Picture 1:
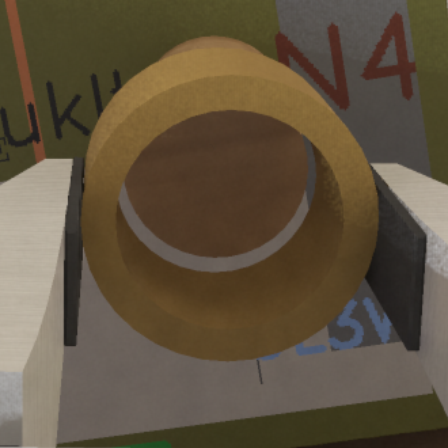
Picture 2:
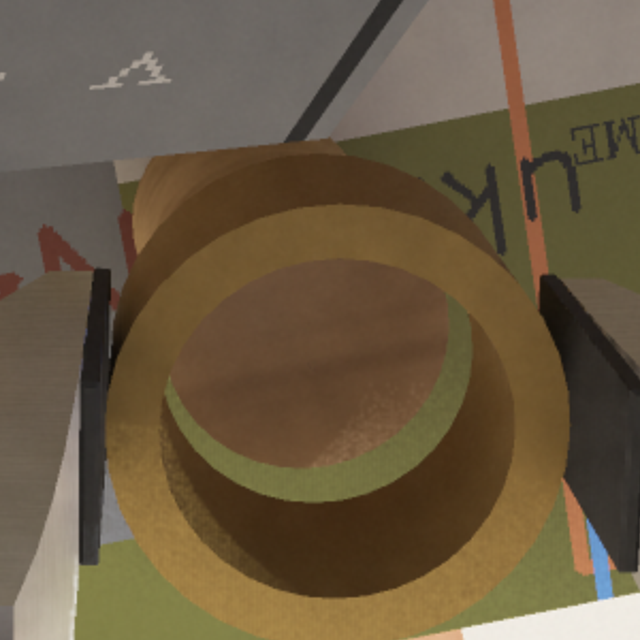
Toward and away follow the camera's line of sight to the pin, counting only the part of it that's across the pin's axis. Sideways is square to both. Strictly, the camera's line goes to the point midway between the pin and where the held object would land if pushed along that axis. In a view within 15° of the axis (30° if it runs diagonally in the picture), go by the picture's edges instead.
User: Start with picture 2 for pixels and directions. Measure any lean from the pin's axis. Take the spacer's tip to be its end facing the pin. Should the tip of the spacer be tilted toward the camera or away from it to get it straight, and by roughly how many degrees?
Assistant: Toward the camera, 3°
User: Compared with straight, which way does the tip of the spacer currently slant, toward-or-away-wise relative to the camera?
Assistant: Away from the camera
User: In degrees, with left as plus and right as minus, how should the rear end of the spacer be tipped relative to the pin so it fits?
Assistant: -3°
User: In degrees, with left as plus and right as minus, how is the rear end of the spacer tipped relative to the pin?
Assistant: +3°
